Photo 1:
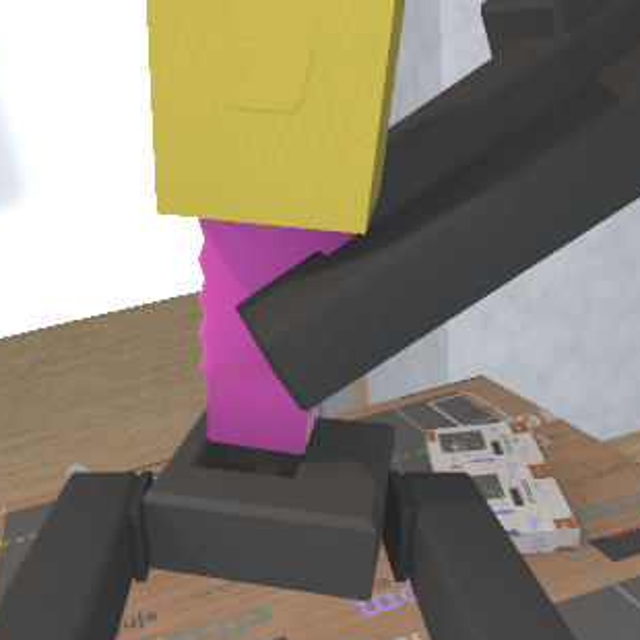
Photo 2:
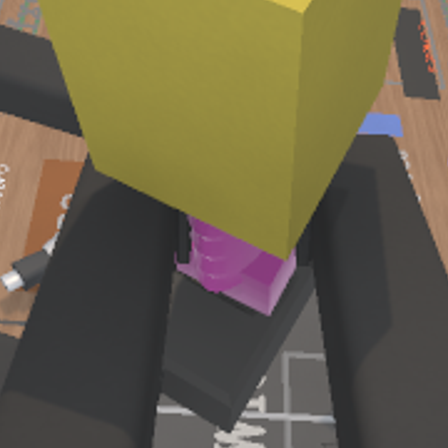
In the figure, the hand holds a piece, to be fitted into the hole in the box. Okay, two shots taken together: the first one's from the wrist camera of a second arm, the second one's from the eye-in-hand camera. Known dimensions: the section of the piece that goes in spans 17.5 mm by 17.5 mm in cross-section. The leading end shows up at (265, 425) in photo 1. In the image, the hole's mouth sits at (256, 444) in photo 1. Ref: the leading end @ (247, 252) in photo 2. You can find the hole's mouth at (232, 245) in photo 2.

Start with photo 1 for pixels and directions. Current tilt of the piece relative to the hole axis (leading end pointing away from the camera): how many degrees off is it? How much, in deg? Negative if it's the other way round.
+2
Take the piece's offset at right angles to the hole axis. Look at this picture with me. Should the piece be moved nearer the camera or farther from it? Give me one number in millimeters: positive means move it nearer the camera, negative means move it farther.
+3 mm
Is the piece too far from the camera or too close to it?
Too far from the camera, by 3 mm.
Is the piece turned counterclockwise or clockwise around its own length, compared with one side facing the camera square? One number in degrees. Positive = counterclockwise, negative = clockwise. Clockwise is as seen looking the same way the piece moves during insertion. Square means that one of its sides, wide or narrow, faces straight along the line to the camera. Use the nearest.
-10
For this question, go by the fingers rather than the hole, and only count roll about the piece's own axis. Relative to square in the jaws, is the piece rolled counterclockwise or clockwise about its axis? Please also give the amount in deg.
28° clockwise
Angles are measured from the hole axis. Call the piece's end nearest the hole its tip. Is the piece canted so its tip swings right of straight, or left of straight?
Left
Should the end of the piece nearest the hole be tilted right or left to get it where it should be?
right
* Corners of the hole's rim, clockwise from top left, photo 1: (224, 417), (313, 426), (294, 475), (194, 464)
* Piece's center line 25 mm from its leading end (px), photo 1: (272, 293)
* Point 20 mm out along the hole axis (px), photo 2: (235, 184)
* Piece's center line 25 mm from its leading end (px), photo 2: (244, 180)
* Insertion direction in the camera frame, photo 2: [-0.02, 0.58, 0.82]
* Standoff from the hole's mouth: 2 mm
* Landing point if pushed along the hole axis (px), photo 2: (246, 258)
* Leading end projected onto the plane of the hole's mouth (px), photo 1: (266, 436)
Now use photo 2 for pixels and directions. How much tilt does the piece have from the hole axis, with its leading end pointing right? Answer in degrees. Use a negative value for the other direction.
+3
